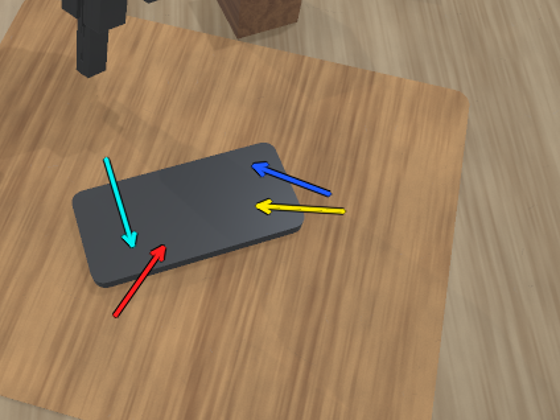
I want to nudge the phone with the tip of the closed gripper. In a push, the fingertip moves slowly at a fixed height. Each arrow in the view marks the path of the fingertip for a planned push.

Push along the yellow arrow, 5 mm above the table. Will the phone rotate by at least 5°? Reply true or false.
false
